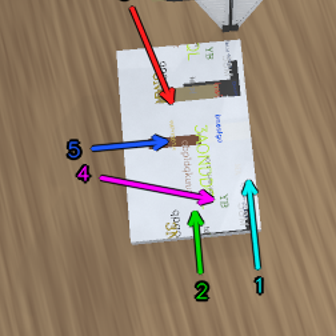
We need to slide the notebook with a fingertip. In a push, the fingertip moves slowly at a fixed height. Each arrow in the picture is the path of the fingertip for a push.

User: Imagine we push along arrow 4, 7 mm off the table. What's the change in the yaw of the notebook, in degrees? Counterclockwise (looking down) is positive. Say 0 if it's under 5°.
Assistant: 38

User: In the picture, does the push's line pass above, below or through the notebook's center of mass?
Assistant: Below it

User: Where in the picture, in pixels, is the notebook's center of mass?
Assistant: [187, 140]

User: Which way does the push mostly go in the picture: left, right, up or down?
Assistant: right

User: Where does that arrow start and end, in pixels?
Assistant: From [101, 177] to [211, 199]
